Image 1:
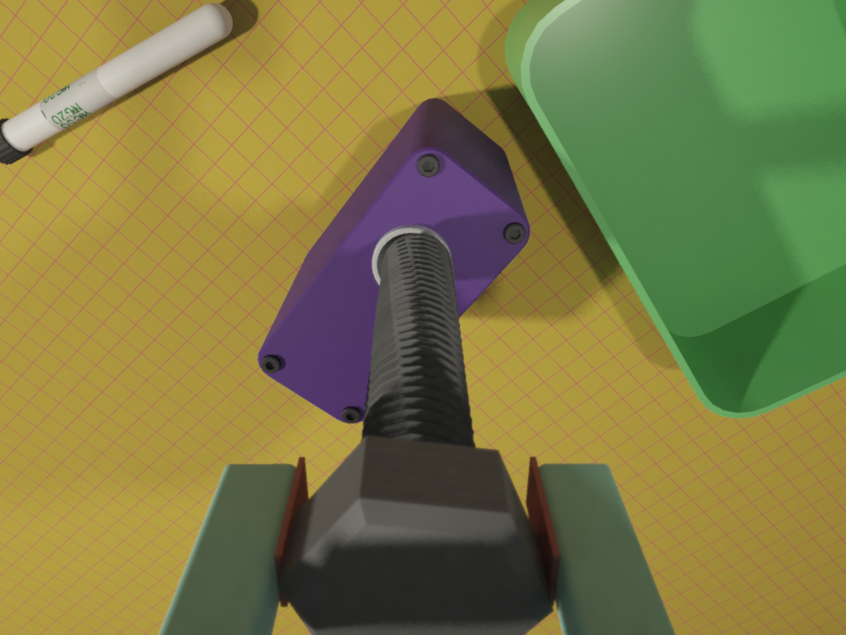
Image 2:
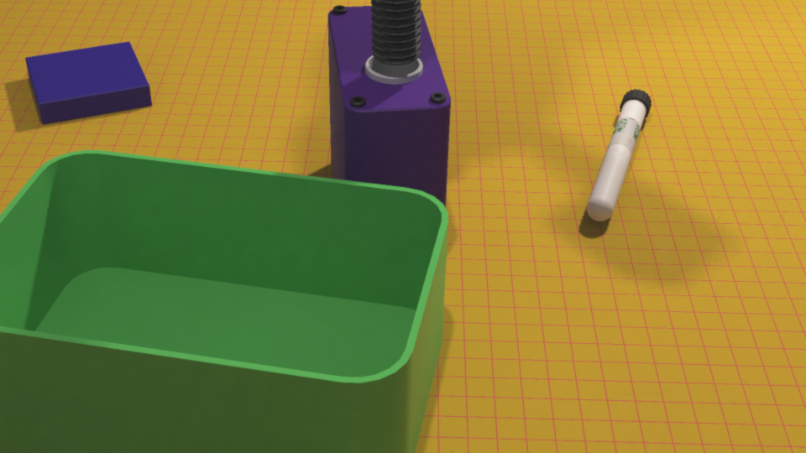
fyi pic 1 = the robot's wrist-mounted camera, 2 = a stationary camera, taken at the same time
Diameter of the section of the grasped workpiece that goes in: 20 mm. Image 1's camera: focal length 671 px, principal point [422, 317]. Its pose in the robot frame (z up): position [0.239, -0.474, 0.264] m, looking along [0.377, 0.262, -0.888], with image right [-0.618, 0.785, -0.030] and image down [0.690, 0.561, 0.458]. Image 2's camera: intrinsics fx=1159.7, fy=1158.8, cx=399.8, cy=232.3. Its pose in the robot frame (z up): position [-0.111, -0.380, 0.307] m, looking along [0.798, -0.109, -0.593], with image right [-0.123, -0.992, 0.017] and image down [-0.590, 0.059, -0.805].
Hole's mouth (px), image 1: [411, 266]
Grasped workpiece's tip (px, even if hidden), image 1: [417, 264]
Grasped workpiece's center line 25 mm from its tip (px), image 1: [417, 302]
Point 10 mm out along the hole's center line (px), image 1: [410, 280]
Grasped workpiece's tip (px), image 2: [396, 54]
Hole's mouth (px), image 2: [393, 63]
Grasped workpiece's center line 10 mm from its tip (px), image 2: [396, 31]
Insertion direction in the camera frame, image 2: [-0.02, 0.80, 0.59]
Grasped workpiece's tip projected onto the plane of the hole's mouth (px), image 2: [396, 68]
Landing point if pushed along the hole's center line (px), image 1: [418, 256]
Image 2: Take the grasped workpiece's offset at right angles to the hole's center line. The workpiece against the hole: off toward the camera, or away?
toward the camera
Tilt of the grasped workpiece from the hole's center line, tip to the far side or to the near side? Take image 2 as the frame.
Far side
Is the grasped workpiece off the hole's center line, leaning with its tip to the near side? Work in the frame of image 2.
No
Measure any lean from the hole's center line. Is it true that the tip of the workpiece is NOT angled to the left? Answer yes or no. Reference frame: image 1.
no
